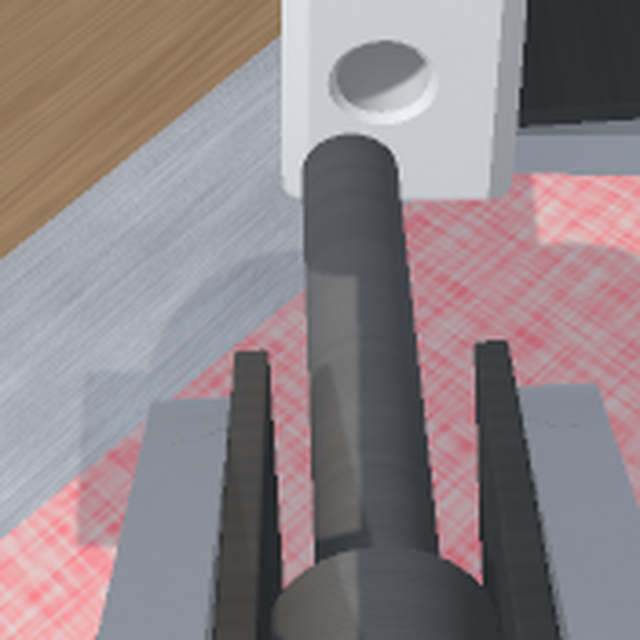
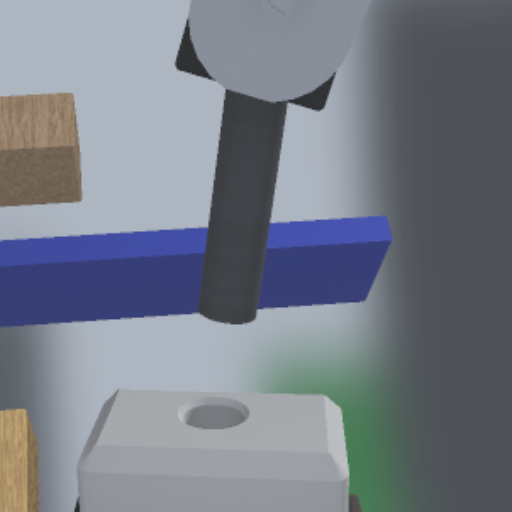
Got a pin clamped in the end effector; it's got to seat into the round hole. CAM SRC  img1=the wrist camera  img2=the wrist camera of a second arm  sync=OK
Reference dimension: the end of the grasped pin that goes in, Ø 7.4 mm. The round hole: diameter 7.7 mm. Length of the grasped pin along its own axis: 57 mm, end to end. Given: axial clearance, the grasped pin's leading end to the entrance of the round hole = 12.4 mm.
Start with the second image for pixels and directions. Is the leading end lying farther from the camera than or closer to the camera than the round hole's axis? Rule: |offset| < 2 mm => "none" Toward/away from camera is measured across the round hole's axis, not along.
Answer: Farther

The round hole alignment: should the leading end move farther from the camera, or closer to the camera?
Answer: Closer

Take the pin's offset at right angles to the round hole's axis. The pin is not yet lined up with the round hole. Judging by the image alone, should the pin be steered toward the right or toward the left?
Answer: Toward the left

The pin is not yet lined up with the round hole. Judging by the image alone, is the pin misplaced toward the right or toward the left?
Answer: Toward the right

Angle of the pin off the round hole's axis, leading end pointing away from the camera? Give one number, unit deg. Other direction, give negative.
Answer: 1.3
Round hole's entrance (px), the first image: (383, 83)
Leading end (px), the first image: (350, 173)
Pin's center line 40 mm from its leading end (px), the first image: (378, 579)
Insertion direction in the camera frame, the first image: [0.00, -0.56, 0.83]
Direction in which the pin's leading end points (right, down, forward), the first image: [-0.01, -0.44, 0.90]
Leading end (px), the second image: (226, 312)
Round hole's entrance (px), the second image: (213, 412)
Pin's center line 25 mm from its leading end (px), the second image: (253, 116)
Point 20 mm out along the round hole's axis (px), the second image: (210, 262)
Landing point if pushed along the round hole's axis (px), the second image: (228, 402)
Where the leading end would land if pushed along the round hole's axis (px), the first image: (345, 68)

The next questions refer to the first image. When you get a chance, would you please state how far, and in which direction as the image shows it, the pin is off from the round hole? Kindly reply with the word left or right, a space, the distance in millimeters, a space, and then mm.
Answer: left 3.0 mm
